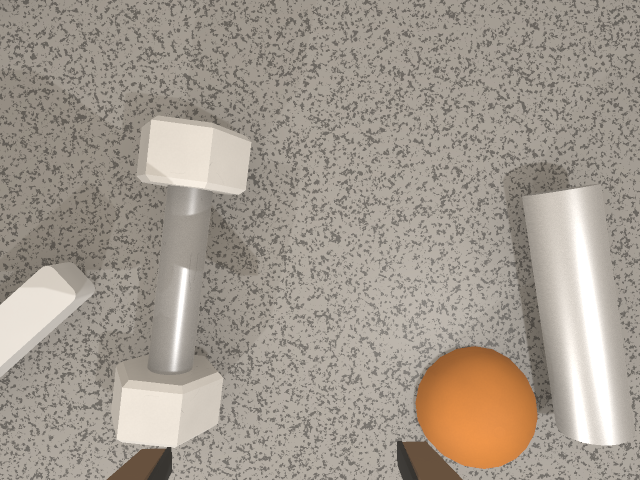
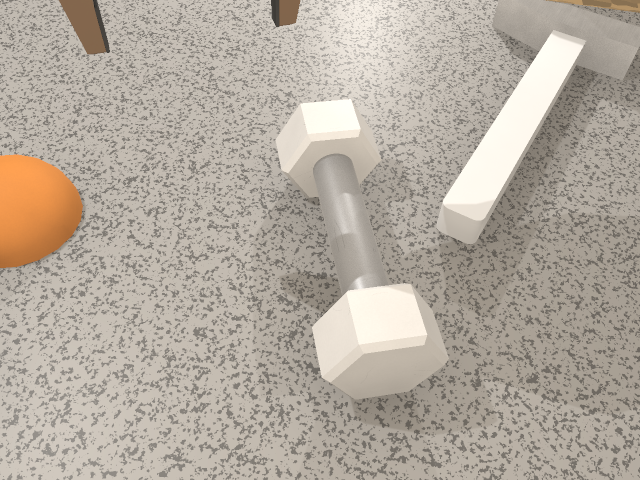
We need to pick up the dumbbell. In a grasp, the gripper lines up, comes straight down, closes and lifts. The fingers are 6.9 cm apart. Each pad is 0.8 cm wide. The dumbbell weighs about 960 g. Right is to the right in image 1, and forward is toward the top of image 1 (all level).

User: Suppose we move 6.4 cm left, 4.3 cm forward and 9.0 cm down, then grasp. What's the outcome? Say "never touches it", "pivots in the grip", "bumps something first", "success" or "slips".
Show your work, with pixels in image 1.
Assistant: Open fingertips: (102, 278) and (237, 276)
Their height above the table: 4.2 cm
Way in: clear.
Between the pads: nothing. They close 0.4 cm short of it.
Answer: never touches it

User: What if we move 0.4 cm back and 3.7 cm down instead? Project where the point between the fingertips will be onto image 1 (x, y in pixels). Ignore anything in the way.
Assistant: (290, 412)

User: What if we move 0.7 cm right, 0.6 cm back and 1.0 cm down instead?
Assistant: (307, 457)

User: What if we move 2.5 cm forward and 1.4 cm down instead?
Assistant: (287, 361)

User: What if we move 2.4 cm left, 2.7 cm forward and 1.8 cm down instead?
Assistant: (217, 350)

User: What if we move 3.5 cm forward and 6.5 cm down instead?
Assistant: (292, 301)
